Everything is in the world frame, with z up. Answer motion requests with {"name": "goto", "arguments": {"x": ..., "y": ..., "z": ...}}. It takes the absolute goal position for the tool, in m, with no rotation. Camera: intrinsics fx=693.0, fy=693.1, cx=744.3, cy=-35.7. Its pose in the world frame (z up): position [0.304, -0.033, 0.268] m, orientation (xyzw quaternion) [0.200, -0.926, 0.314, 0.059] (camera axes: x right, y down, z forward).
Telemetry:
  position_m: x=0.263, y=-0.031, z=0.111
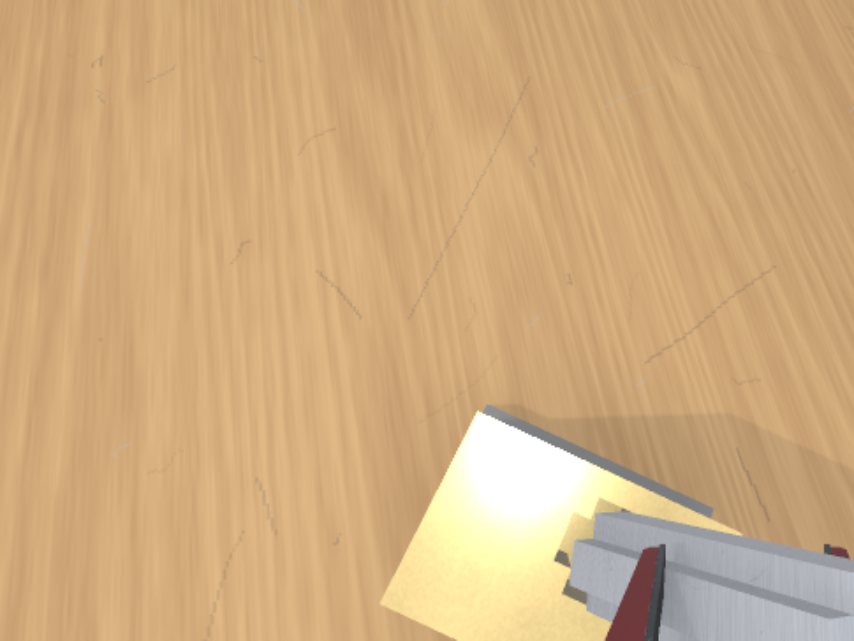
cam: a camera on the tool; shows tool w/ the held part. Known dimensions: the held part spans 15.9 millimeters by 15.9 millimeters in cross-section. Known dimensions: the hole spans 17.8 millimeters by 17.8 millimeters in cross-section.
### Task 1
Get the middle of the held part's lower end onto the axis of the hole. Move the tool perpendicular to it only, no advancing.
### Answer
{"name": "goto", "arguments": {"x": 0.264, "y": -0.031, "z": 0.111}}
